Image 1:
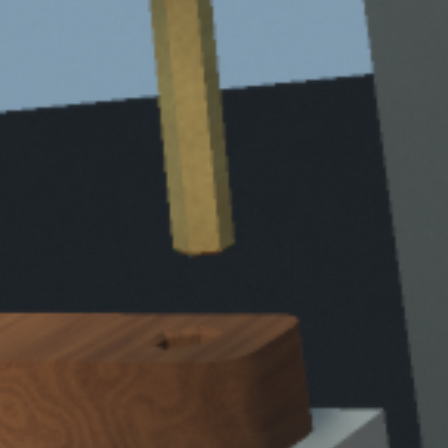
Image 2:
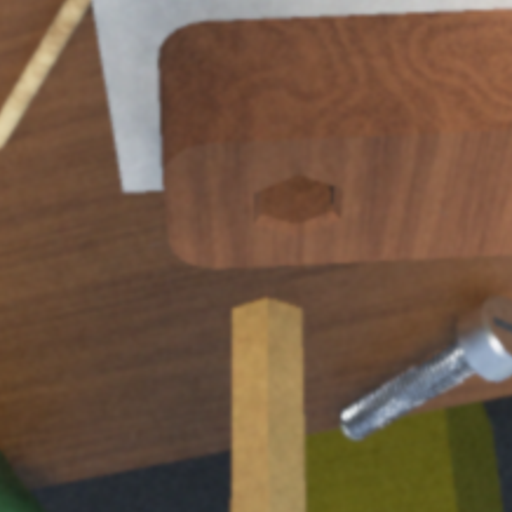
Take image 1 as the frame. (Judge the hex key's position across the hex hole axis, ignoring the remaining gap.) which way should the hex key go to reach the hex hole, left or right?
left

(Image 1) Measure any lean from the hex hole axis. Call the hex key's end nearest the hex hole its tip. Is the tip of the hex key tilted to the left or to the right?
The tip is tilted to the left.

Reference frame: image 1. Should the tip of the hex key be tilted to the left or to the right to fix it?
The tip should be tilted to the right.

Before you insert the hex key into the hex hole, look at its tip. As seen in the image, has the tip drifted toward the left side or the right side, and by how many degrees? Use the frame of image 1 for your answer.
The left side, 3 degrees
